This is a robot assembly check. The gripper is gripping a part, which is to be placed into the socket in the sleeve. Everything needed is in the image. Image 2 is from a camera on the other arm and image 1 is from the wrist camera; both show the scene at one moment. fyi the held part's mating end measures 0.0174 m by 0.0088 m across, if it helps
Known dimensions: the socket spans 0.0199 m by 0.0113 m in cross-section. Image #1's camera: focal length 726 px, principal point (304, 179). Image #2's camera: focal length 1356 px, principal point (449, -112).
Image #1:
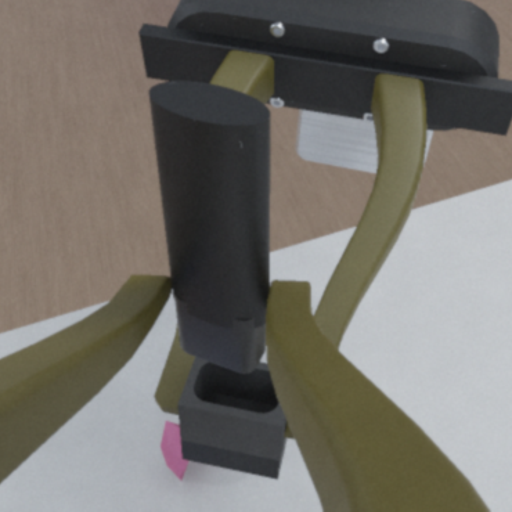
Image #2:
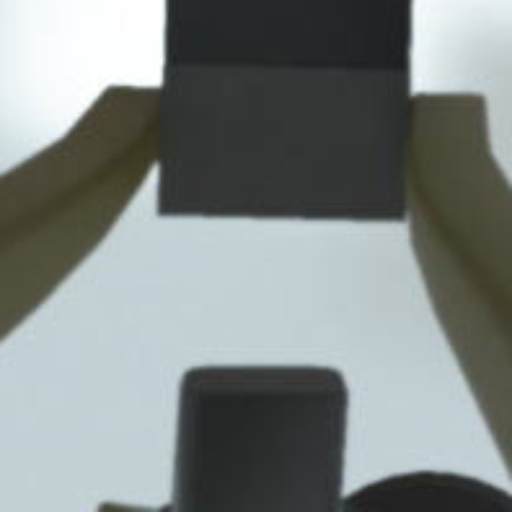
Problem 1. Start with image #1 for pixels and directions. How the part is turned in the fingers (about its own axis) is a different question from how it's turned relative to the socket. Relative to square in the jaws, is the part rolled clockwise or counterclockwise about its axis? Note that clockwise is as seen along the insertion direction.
Clockwise
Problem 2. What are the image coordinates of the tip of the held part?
(222, 348)
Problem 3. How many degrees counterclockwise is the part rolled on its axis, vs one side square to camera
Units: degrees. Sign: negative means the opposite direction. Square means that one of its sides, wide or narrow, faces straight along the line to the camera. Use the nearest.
-29
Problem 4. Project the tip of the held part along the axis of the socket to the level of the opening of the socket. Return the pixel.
(223, 399)
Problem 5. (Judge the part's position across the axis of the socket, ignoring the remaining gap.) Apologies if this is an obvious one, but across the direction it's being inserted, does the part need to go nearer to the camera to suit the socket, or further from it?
further
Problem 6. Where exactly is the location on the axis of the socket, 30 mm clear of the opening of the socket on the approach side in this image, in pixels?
(239, 300)
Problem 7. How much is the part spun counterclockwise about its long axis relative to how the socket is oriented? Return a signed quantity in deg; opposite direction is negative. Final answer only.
-11
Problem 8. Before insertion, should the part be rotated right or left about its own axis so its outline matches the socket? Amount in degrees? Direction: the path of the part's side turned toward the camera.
Right, 11°
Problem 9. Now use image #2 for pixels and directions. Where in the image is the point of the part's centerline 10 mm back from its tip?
(258, 476)
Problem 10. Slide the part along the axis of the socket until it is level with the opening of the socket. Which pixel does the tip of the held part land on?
(270, 194)
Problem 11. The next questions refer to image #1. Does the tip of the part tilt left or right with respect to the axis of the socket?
Right
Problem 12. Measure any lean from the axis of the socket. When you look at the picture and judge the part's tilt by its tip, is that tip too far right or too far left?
The tip is too far right.
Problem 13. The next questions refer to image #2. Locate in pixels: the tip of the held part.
(264, 378)
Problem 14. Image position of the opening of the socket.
(289, 203)
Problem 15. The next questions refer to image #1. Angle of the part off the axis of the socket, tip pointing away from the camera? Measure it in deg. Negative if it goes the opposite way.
-1
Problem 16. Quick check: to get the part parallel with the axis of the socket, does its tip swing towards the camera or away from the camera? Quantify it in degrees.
Away, 1°
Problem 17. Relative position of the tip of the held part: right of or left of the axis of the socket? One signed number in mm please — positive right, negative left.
-3
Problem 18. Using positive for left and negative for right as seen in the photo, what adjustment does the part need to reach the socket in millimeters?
-3 mm
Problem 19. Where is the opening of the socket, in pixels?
(238, 386)
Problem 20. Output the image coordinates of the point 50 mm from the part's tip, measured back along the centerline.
(211, 156)
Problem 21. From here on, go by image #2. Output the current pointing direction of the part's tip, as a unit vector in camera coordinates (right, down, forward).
[0.06, -1.00, 0.04]
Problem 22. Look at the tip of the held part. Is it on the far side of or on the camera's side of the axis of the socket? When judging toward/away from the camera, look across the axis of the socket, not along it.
Far side
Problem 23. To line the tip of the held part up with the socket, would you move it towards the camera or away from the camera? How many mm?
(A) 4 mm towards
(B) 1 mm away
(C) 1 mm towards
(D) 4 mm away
A
